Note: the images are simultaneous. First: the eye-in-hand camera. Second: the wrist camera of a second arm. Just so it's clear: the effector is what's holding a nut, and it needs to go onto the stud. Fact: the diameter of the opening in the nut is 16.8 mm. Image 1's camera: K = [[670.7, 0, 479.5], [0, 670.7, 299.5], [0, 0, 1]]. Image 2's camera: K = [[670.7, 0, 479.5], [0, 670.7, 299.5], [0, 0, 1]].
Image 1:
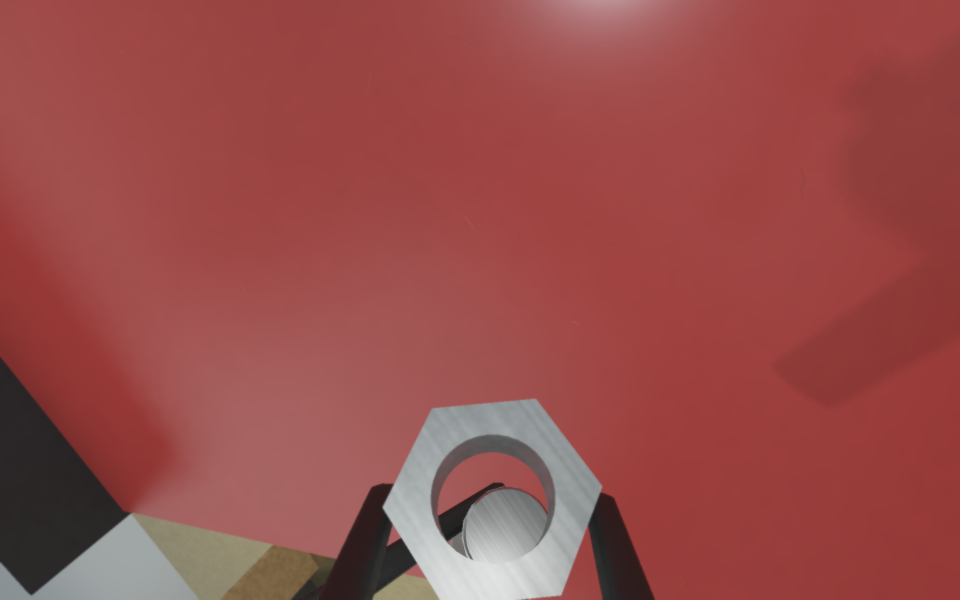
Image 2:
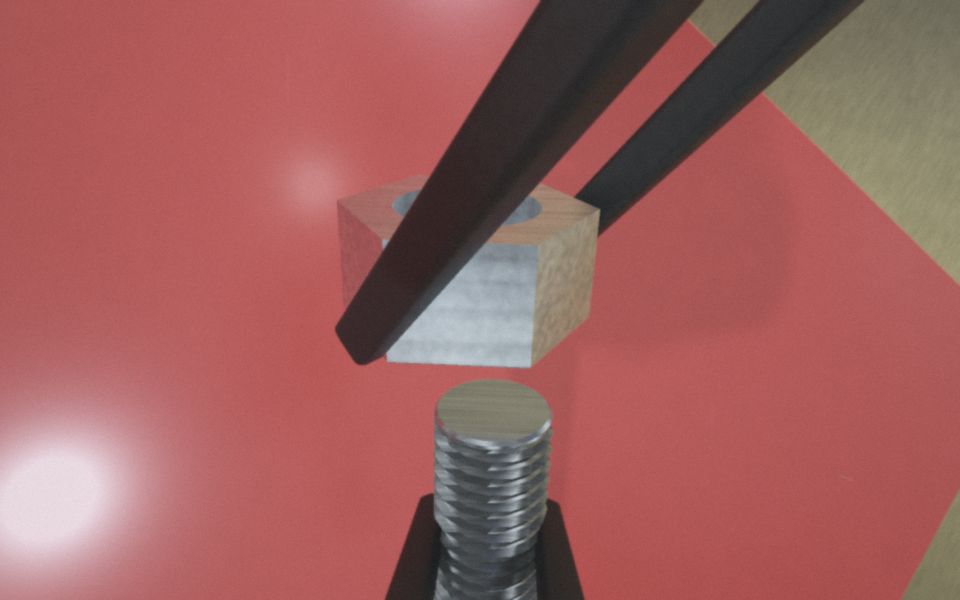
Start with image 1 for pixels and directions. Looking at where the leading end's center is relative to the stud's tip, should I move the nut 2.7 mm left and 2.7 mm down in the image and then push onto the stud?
No. That move goes the wrong way. Shift the nut 2.7 mm right and 2.7 mm down in the image. Then guide it straight on.
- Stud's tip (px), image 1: (508, 533)
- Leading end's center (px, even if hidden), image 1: (492, 507)
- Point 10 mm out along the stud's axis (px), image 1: (510, 528)
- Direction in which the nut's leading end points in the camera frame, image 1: [0.01, 0.39, 0.92]
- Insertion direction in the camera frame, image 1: [0.01, 0.39, 0.92]
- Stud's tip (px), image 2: (493, 408)
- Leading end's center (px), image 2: (465, 314)
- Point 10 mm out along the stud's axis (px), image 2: (496, 339)
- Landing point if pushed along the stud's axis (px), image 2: (464, 409)
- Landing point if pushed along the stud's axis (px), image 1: (492, 516)
